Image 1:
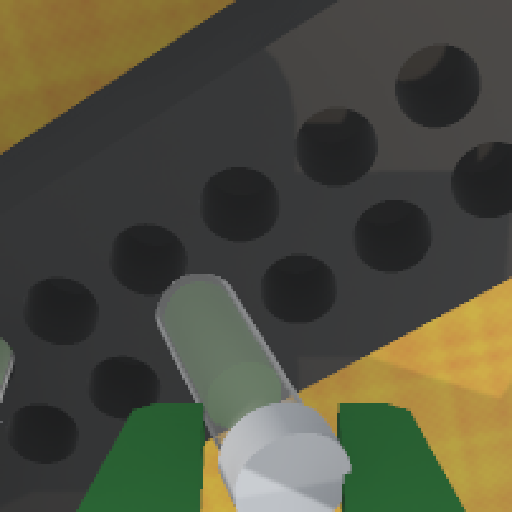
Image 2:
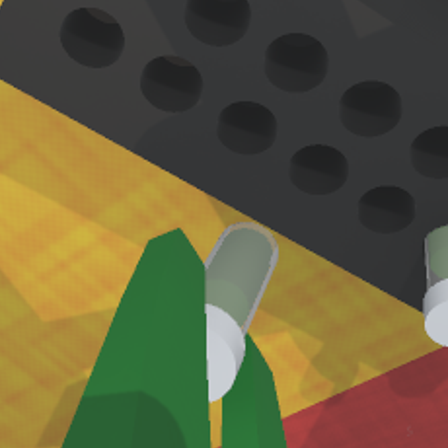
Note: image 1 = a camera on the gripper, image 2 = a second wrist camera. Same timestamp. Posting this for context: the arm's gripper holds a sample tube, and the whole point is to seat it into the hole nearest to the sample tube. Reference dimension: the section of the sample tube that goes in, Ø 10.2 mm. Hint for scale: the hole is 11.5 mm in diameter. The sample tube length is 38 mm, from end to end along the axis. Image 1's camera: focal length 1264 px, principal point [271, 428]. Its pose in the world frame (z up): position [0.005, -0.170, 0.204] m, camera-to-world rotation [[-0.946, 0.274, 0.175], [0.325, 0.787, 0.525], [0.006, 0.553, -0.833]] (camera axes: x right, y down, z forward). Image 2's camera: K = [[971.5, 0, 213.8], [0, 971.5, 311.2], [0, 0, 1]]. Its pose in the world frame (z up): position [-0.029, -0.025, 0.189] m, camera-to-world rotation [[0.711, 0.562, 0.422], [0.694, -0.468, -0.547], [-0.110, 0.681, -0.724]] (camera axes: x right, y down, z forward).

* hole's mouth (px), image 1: [239, 205]
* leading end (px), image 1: [194, 307]
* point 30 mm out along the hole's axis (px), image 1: [236, 304]
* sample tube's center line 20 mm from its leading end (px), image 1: [240, 390]
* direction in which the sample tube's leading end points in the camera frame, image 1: [-0.30, -0.53, 0.79]
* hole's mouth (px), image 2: [246, 128]
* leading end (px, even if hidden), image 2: [248, 248]
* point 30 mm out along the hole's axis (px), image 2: [230, 230]
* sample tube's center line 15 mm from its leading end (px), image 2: [229, 287]
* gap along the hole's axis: 29.2 mm
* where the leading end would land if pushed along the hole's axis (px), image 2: [262, 149]
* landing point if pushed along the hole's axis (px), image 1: [203, 210]
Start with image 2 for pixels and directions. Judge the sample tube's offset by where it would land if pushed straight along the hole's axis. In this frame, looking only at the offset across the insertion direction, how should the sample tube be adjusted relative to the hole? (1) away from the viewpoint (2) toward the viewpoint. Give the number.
2
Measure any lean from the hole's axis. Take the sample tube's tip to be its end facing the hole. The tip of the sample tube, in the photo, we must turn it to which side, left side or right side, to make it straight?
left
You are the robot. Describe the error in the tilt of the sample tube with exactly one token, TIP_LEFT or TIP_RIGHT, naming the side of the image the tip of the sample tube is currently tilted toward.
TIP_RIGHT
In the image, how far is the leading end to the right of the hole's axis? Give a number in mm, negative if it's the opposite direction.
+3.3
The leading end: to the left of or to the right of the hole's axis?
right
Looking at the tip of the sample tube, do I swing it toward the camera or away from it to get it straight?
Toward
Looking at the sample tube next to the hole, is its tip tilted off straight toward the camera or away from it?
Its tip is tilted off away from the camera.
